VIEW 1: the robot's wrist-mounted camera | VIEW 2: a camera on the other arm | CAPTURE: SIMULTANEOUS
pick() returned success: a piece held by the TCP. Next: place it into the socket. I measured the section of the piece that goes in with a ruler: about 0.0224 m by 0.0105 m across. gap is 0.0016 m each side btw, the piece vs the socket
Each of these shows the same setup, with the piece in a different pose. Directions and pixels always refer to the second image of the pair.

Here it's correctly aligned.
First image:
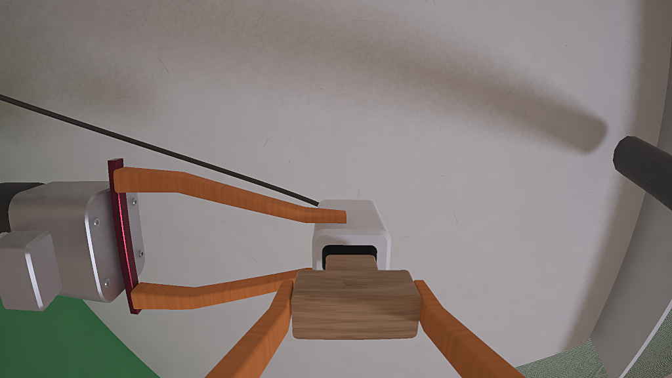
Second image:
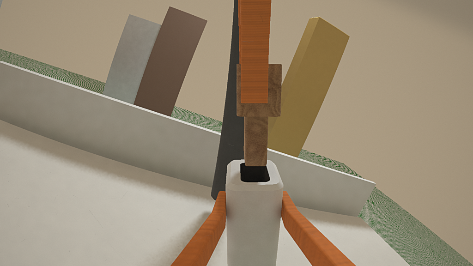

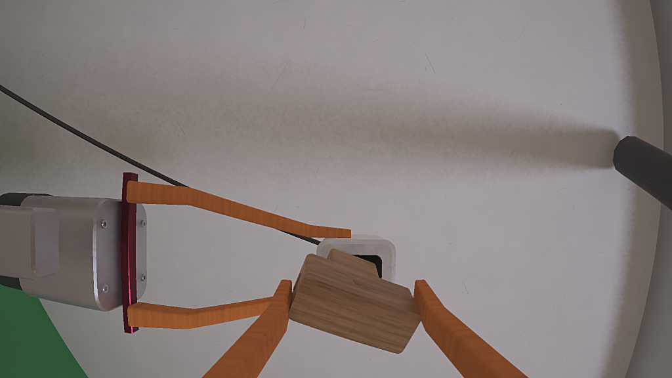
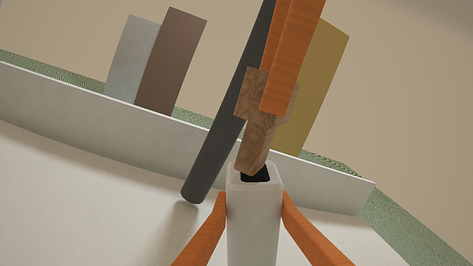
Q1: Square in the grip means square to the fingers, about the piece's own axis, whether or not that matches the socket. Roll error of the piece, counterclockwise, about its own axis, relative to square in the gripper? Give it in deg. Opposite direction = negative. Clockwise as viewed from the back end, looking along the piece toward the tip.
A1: -22
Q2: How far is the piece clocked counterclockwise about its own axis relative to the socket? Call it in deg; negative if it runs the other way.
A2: -22

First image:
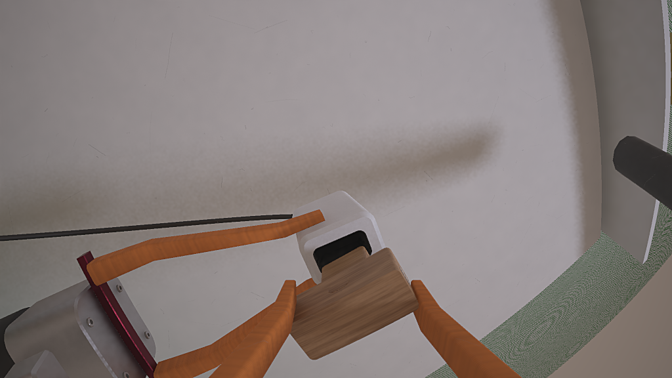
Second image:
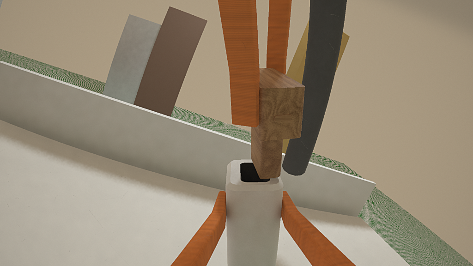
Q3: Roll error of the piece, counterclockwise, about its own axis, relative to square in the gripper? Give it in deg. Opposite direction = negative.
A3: 31
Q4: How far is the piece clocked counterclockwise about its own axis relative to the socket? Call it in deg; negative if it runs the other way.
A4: 9

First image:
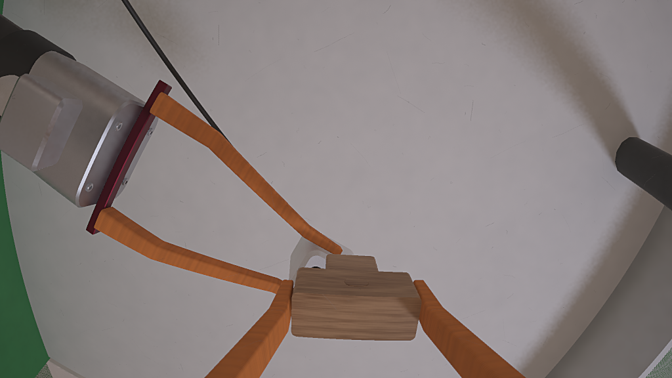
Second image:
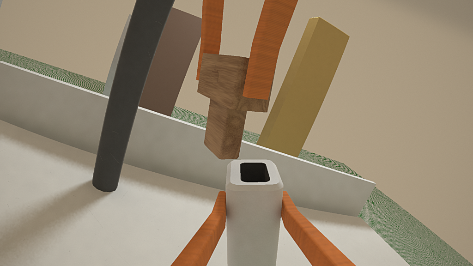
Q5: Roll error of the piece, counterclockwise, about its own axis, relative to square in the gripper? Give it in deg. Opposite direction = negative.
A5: -3
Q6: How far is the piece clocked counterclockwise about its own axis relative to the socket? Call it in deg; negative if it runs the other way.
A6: 27

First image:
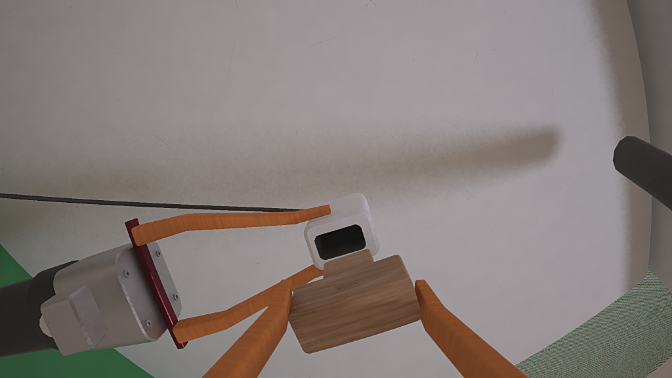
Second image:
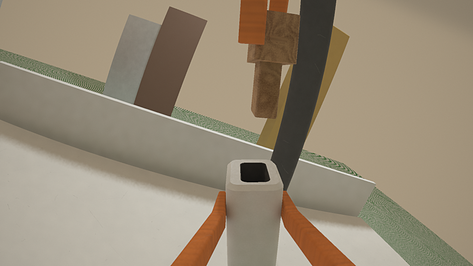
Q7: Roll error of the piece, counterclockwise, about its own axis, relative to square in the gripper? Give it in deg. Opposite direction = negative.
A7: 20
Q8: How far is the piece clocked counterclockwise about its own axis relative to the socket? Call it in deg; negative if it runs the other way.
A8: 2
